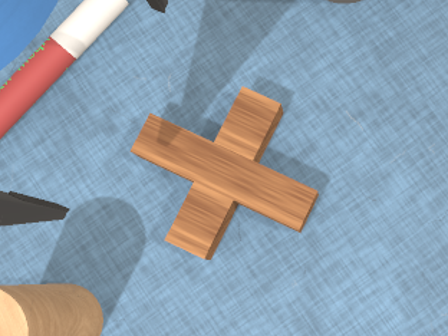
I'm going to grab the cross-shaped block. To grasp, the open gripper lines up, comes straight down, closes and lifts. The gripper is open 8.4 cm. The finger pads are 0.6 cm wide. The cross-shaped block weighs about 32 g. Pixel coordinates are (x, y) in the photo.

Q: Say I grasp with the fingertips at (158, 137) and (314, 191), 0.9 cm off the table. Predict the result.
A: A finger hits the cross-shaped block on the way in.
